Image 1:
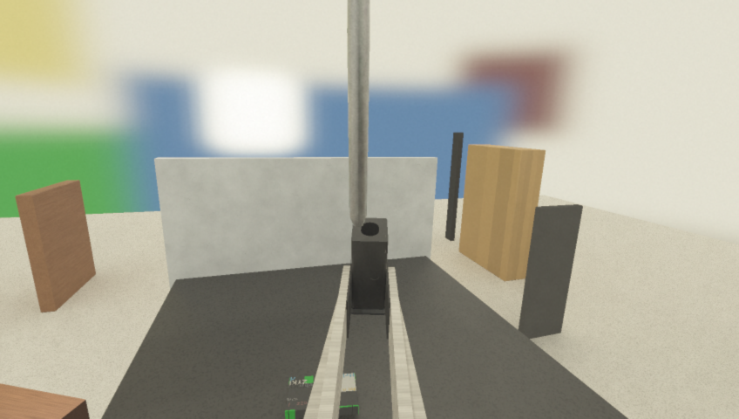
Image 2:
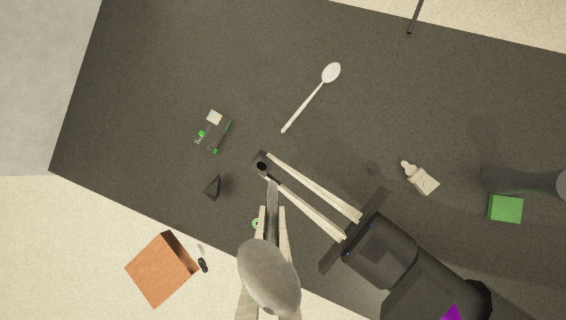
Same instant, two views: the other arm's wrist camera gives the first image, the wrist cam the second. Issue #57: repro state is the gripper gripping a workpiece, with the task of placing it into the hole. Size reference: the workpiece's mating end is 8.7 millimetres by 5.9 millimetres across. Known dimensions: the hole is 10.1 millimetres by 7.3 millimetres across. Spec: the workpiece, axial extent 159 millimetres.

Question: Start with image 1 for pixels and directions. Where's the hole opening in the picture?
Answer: [370, 228]
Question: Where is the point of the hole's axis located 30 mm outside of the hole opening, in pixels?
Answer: [371, 159]
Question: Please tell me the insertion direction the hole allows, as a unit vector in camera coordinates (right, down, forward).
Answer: [-0.02, 0.86, 0.50]
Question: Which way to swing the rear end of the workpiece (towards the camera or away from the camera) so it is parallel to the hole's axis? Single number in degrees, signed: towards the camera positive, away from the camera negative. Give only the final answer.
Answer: 0
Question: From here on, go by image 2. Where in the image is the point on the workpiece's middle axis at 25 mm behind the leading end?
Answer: [272, 190]
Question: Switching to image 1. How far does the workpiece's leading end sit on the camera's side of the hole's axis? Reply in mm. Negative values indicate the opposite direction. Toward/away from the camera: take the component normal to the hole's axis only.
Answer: 16.1
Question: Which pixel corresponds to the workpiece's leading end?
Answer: [358, 222]
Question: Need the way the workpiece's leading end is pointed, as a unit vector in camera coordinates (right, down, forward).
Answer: [-0.02, 0.86, 0.50]
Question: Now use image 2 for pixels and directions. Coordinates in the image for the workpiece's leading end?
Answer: [272, 183]
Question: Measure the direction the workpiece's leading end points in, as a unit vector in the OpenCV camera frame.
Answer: [-0.03, -0.15, 0.99]
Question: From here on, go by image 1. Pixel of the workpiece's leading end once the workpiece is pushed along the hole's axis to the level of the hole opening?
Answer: [357, 253]
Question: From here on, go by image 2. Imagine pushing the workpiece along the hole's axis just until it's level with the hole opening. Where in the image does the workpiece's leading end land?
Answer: [273, 179]
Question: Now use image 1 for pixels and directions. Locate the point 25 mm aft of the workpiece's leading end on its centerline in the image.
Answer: [358, 154]
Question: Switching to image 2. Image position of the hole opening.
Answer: [261, 166]
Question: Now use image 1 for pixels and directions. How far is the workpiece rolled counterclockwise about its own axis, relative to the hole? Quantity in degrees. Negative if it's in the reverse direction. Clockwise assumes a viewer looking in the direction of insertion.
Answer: 3
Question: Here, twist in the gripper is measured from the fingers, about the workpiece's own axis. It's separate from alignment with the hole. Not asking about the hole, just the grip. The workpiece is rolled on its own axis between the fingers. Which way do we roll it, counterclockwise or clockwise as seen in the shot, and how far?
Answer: Counterclockwise, 31°
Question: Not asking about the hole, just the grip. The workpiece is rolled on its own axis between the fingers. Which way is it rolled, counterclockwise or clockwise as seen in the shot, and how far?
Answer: Clockwise, 31°
